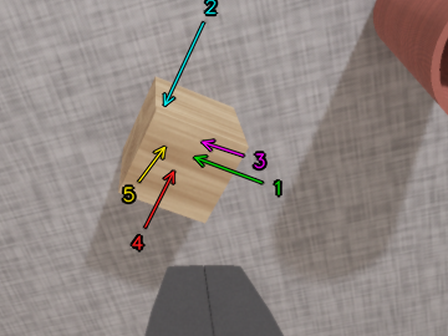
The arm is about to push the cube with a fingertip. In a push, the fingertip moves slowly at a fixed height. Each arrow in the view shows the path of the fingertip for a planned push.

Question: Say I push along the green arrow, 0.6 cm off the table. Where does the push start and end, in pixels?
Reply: From (262, 182) to (195, 157)

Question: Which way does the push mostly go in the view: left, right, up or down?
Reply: left

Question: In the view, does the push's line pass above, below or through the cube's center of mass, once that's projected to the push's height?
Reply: Below it

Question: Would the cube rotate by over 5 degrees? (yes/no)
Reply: yes
